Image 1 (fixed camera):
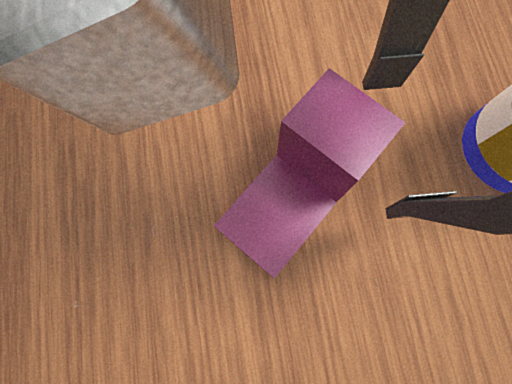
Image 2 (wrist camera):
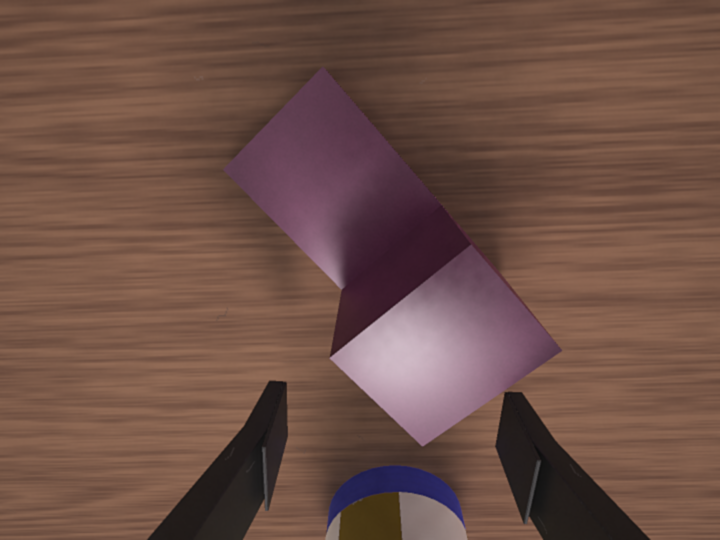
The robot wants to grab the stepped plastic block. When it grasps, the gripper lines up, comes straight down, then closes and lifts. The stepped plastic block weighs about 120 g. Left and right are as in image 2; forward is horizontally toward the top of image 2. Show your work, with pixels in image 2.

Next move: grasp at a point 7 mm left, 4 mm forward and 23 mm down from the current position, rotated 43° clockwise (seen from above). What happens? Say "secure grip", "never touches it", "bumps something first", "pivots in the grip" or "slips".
Open fingertips: (303, 299) and (431, 415)
Their height above the table: 27 mm
Way in: clear.
The fingers overlap it by 31 mm from their tips.
Width at the pads: 37 mm
Once gripped, the pads press on it head-on.
Weight: about 120 g
Center of mass: (410, 283), 25 mm horizontally from the middle of where it's gripped
The pads can hold that.
Answer: secure grip
